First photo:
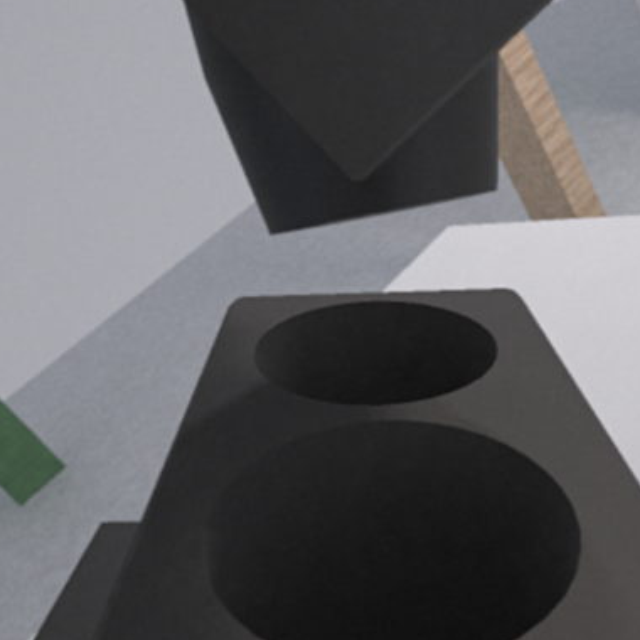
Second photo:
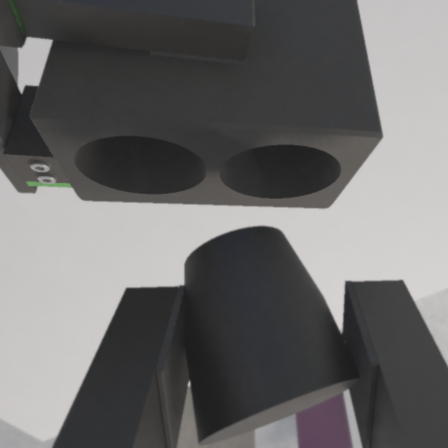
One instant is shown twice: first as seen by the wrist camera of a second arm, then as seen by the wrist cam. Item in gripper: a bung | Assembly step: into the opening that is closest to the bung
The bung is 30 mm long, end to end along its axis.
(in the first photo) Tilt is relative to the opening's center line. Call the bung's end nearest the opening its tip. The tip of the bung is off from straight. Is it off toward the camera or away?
toward
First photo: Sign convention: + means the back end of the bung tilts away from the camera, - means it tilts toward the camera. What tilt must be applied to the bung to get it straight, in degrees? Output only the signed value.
-15
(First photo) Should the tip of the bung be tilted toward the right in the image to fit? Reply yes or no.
no
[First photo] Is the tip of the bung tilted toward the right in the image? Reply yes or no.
yes
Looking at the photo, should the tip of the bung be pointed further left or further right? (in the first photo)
It should be pointed further left.
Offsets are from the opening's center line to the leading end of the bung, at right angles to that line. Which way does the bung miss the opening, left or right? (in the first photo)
right
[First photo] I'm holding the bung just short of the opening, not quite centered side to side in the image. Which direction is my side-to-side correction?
Leftward.
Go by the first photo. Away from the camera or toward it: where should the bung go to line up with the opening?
Away from it
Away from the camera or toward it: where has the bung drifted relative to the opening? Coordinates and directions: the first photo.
Toward it
